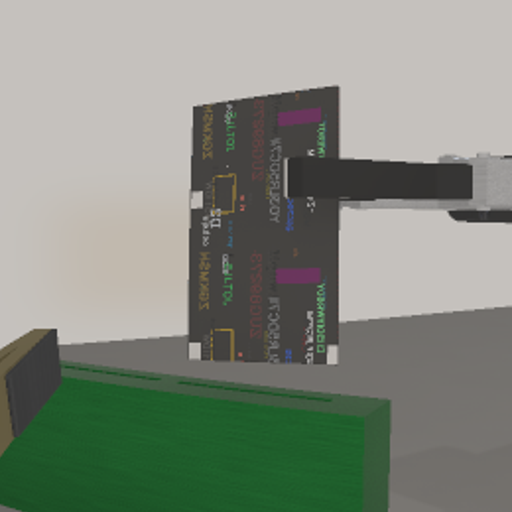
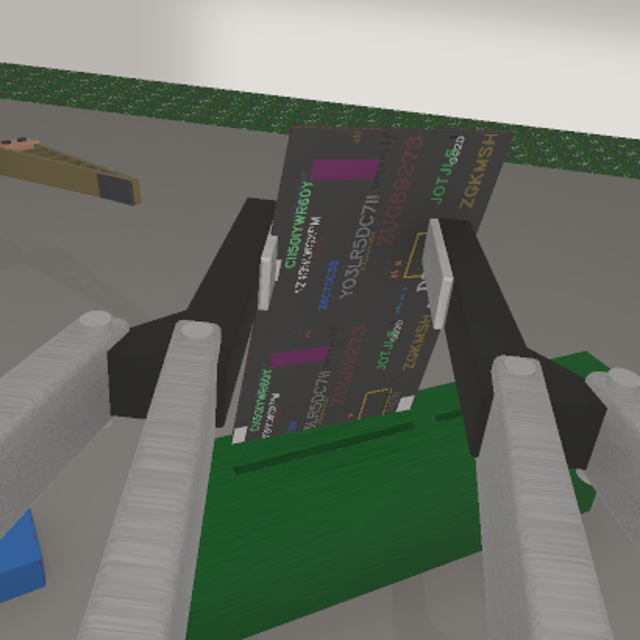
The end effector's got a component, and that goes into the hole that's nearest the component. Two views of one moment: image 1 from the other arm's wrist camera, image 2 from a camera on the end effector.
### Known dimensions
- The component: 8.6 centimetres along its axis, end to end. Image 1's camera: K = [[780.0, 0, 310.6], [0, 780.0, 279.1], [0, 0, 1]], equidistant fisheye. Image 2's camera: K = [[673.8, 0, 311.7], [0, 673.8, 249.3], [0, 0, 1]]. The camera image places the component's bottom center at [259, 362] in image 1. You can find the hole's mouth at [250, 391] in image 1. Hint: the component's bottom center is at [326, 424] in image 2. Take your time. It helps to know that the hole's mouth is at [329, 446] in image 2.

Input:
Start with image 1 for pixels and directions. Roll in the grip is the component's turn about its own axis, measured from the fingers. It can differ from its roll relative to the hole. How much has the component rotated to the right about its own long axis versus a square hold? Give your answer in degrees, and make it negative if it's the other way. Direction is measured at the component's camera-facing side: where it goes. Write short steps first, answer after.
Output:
Across its bottom, its midline runs from [191, 359] to [333, 364]
Square in the fingers, that would run from [219, 359] to [306, 366]
So it's rolled about 28° to the right
Final answer: 28

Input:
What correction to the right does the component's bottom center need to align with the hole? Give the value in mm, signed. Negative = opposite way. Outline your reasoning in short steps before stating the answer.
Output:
Bottom at [259, 362], hole at [250, 391]
Gap along the axis ≈ 9.3 mm
Pushed straight in, it lands at [259, 391]
Its miss has a component of 9.1 px to the right
Scale that way ≈ 3.16 px/mm
Offset = 9.1 / 3.16 = 2.9 mm
Final answer: -2.9

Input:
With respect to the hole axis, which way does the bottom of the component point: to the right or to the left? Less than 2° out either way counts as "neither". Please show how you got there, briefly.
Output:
Bottom at [259, 362]
50 mm back along its center line: [260, 204]
If it were straight, that would be at [258, 202]
The difference has a component of 2.7 px to the right
At about 3.19 px/mm, that's 2.7 / 3.19 = 0.8 mm
Its rear end leans asin(0.8 / 50) = 1° that way, so its bottom points to the left
Final answer: neither

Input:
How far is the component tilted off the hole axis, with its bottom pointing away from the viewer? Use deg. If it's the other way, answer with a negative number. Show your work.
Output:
If it were straight, the component would be seen about 79° from end-on
It's seen about 87° from end-on
Its rear end leans 87 - 79 = 8° away from the viewer, so its bottom points toward the viewer
Final answer: -8

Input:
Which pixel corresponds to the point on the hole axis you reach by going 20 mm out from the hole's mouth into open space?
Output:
[249, 328]

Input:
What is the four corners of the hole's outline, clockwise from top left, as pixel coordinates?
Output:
[175, 382], [180, 381], [333, 399], [329, 401]

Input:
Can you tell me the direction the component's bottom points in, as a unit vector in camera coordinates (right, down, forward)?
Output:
[-0.01, 1.00, -0.06]

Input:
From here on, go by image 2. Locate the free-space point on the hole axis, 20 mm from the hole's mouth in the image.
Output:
[337, 388]

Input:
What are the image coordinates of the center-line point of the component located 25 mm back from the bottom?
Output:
[346, 354]

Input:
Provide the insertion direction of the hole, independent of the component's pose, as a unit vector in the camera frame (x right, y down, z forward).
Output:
[-0.09, 0.90, 0.43]

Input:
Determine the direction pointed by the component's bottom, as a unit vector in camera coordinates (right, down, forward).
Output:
[-0.19, 0.84, 0.51]

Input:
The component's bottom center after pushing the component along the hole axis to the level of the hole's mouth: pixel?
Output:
[323, 451]

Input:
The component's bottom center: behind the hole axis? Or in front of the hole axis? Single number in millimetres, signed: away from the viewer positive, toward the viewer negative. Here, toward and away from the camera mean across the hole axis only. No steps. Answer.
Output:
-2.4

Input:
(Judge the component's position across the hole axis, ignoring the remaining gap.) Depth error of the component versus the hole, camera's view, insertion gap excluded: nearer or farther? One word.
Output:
nearer
